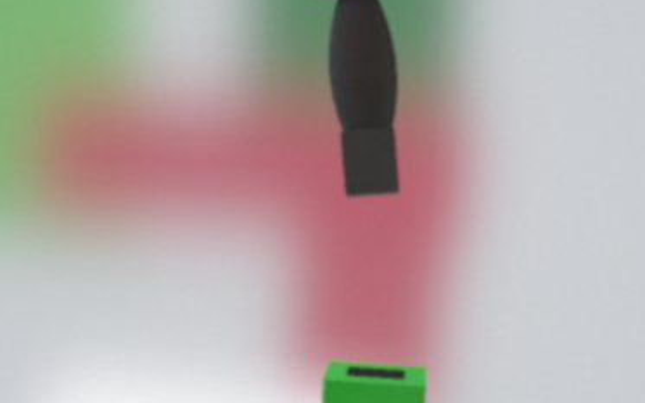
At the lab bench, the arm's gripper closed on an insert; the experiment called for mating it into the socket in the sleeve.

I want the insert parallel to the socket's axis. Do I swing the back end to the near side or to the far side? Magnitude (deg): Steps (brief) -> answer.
If it were straight, the insert would be seen about 85° from end-on
It's seen about 94° from end-on
Its back end leans 94 - 85 = 9° to the far side, so its tip points to the near side
Answer: 9° to the near side
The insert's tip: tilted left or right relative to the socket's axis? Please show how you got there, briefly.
Tip at (372, 194)
20 mm back along its center line: (361, 51)
If it were straight, that would be at (381, 49)
The difference has a component of 19.8 px left
At about 7.22 px/mm, that's 19.8 / 7.22 = 2.7 mm
Its back end leans asin(2.7 / 20) = 8° that way, so its tip points right
Answer: right
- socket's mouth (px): (376, 373)
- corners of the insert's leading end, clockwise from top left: (344, 195), (399, 191), (400, 193), (347, 198)
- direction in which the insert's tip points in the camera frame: [0.08, 1.00, 0.02]
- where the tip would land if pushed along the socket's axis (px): (362, 373)
